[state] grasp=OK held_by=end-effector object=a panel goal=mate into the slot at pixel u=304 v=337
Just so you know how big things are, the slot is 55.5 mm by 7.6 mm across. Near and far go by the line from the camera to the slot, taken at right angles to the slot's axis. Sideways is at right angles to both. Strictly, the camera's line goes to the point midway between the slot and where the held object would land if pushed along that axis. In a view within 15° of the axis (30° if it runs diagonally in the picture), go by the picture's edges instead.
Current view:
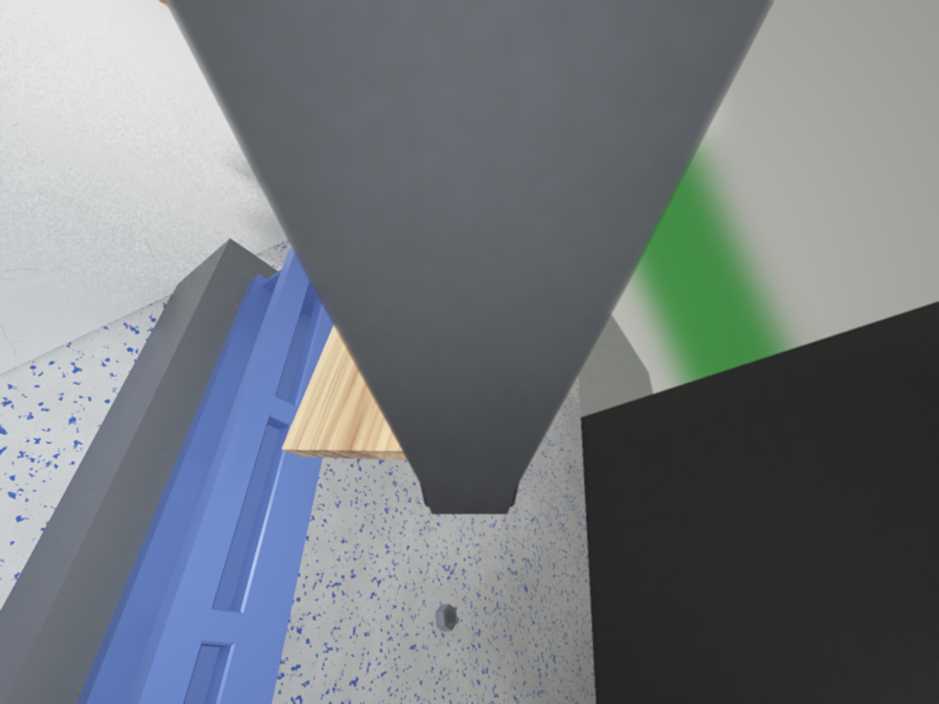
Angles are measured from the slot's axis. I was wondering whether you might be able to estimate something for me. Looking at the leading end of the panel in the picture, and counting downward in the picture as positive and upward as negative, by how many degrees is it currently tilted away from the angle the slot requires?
-10.0°

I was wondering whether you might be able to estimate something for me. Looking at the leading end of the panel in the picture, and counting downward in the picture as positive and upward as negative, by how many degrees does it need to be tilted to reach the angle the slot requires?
+10.0°

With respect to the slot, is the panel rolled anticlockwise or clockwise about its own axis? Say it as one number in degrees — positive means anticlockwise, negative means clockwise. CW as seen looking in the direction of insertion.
0.1

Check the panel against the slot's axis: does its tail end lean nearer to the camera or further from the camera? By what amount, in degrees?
Nearer, 12.6 degrees

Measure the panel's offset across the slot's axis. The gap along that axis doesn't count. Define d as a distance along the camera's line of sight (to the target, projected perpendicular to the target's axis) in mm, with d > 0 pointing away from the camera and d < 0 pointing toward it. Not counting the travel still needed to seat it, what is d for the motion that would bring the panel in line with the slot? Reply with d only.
22

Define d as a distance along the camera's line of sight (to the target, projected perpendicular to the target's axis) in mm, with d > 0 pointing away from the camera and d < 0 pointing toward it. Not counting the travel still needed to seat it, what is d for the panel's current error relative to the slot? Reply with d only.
-22
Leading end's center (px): (323, 371)
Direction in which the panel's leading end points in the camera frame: [-0.78, 0.12, 0.62]
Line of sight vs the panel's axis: 34.2 degrees
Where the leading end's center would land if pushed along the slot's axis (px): (283, 393)
